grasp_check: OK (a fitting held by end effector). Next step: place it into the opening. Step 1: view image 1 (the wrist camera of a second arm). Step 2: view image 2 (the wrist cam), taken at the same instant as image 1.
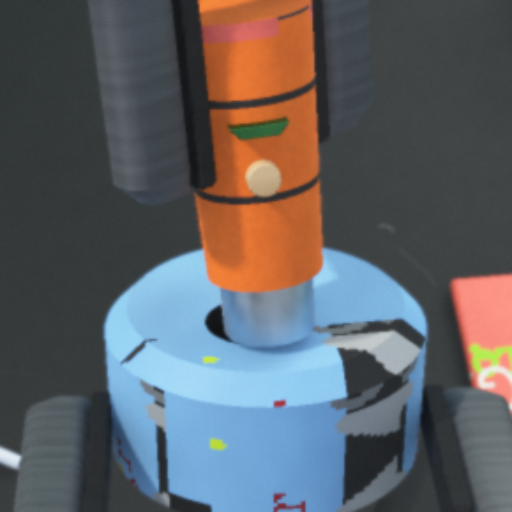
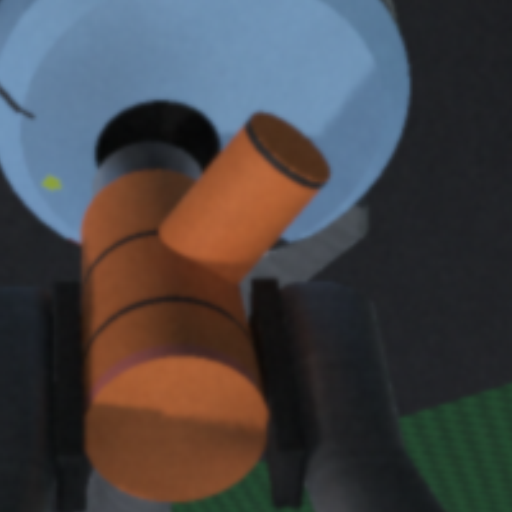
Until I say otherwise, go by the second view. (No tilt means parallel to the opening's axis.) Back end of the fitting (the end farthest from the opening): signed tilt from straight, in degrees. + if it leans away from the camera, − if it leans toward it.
-7°

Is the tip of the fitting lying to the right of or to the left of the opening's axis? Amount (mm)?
left, 1.1 mm

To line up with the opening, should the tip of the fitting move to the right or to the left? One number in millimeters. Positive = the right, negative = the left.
1.1

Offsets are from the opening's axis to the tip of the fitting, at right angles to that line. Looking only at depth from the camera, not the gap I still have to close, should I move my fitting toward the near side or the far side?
Toward the near side.

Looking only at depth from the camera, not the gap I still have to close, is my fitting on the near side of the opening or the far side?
It's on the far side.
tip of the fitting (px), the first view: (270, 328)
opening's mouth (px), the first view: (254, 320)
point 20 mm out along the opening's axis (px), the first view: (254, 126)
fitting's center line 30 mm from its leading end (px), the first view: (240, 11)
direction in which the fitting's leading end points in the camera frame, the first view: [0.11, 0.87, 0.49]
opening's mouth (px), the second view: (157, 151)
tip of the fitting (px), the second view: (148, 188)
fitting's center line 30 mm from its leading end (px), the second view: (176, 427)
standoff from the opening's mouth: 0.7 mm
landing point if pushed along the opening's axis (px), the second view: (147, 183)
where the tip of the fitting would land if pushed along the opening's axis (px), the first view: (270, 334)

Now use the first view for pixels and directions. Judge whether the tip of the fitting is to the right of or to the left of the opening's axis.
right
